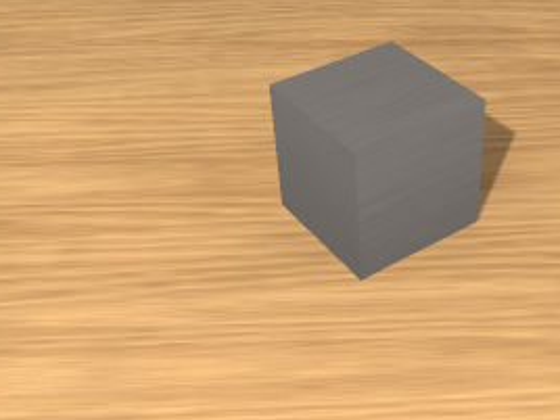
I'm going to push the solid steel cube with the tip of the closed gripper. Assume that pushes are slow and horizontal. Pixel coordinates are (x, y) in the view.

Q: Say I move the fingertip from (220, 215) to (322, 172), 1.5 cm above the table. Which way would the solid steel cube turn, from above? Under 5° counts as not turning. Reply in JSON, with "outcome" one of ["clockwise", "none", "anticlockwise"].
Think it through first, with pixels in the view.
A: In the view, it goes mostly right.
The center of mass is at (376, 155). Projected to the push's height, it's at (377, 166).
The push's line passes above the center of mass.
Pushing right, above the center of mass, turns it clockwise.
Answer: {"outcome": "clockwise"}
